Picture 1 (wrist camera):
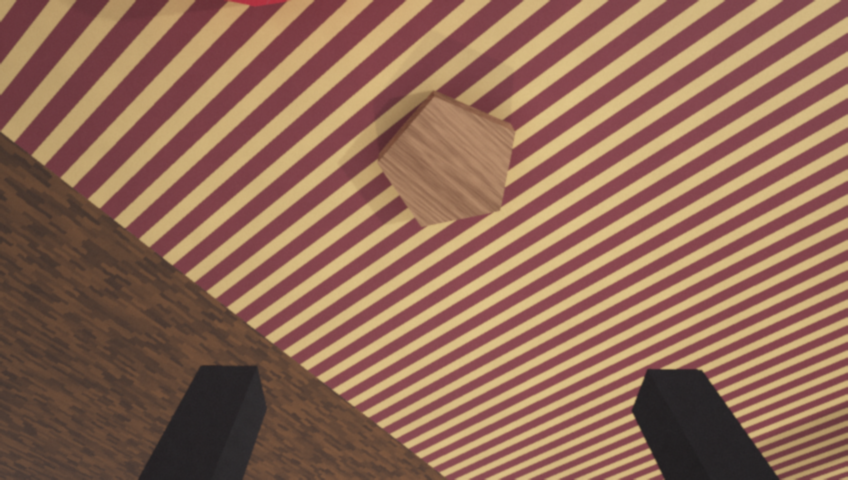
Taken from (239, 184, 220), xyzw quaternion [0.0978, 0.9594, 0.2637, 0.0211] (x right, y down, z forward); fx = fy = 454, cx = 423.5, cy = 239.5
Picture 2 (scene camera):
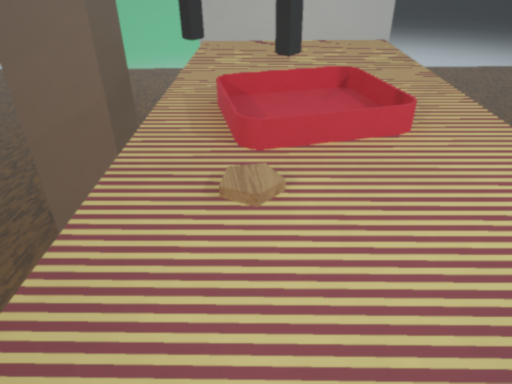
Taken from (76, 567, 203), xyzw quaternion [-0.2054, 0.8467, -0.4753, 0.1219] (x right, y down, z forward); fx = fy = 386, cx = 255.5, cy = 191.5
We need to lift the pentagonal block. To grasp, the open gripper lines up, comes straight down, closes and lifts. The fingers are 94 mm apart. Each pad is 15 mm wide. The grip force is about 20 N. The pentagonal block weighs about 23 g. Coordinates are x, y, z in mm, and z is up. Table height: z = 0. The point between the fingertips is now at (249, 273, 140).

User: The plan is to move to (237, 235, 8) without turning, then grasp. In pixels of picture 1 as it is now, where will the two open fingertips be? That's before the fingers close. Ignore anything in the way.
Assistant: (341, 95) and (547, 100)

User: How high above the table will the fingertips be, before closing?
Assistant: 8 mm

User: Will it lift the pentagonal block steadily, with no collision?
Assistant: No
